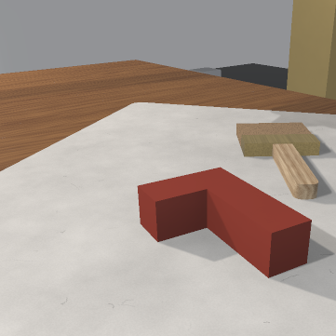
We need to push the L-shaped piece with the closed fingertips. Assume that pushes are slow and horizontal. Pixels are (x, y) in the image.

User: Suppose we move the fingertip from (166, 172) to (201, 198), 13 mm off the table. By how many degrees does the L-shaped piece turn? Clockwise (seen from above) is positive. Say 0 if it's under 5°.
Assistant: 0
